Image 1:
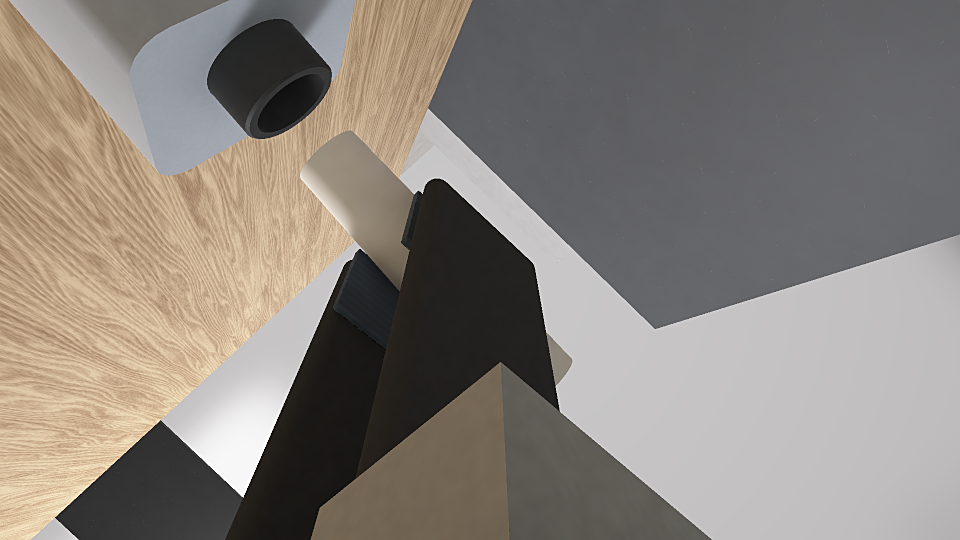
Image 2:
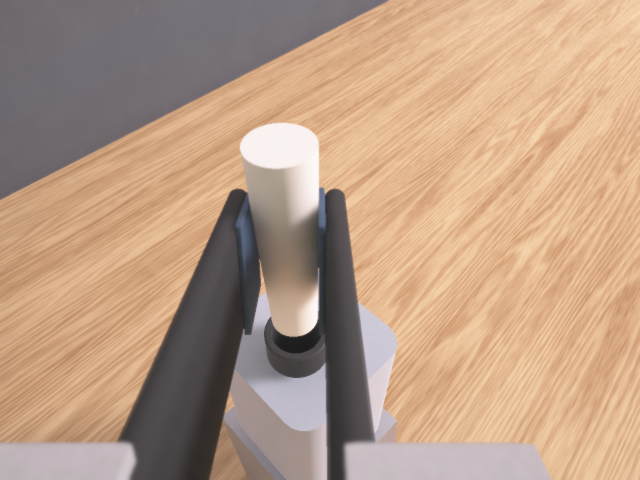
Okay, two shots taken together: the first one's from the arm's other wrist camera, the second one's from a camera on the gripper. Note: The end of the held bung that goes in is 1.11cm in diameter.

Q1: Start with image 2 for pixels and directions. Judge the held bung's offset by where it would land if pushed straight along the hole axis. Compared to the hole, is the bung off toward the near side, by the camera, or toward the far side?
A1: Toward the near side, 3 mm.
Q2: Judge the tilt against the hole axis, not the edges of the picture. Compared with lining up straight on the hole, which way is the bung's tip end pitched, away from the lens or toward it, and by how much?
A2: Toward the lens, 2°
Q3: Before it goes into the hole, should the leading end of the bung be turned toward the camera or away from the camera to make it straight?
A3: away
